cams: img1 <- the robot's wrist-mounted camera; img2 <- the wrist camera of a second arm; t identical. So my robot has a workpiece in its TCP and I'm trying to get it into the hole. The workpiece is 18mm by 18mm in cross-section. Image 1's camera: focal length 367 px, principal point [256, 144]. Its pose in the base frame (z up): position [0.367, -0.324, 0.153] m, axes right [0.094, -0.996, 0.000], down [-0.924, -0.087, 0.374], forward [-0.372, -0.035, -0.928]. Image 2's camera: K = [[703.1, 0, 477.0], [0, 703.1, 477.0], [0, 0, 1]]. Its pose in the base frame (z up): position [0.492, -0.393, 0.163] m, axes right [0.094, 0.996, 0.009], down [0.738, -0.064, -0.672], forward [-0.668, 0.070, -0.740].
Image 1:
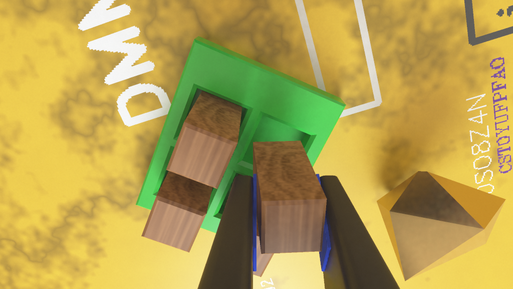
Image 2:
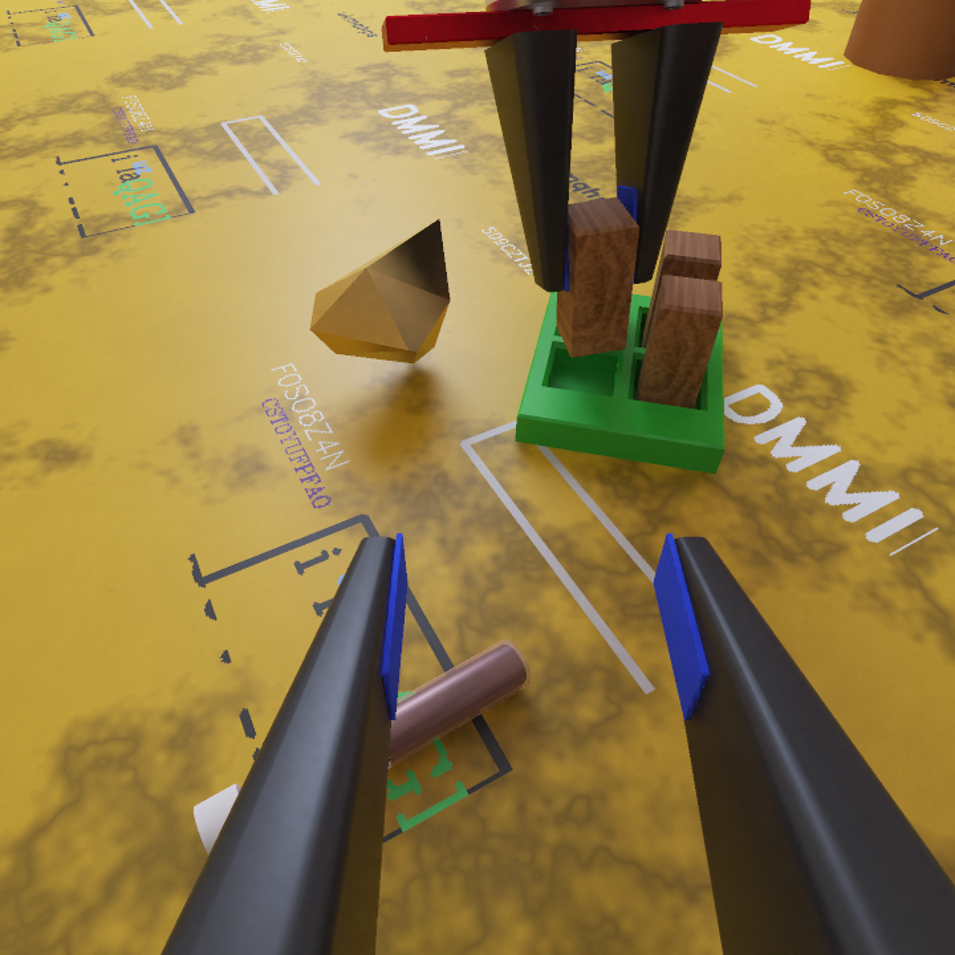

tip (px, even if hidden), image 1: [276, 161]
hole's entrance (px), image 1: [276, 149]
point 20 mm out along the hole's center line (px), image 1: [278, 170]
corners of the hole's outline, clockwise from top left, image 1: [262, 116], [311, 136], [288, 180], [241, 162]
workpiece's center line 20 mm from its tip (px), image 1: [282, 187]
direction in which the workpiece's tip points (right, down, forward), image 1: [-0.07, -0.40, 0.92]
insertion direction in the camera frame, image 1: [0.00, -0.37, 0.93]
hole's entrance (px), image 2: [583, 367]
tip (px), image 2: [589, 339]
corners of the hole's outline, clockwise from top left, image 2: [556, 344], [619, 352], [613, 393], [546, 383]
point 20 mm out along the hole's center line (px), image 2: [591, 318]
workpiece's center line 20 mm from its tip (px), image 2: [593, 285]
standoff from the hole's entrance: 11.7 mm
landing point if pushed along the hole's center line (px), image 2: [585, 367]
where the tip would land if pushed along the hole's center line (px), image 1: [274, 150]
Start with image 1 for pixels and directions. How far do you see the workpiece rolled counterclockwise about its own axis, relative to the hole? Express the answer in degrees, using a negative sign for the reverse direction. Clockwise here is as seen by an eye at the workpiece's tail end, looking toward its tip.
23
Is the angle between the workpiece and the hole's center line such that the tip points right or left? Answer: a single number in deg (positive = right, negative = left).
-4
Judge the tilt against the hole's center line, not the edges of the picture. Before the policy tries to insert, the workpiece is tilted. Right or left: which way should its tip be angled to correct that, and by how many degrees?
Right, 4 degrees
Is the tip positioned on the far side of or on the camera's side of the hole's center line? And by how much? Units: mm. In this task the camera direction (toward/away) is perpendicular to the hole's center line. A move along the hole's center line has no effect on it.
0.2 mm to the far side
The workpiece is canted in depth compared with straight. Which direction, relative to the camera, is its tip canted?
Toward the camera
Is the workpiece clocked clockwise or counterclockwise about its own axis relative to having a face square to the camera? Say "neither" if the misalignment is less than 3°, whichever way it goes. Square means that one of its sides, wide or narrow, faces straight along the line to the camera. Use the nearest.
clockwise
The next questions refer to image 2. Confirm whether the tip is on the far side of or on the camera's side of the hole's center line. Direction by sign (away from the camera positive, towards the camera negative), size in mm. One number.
0.5
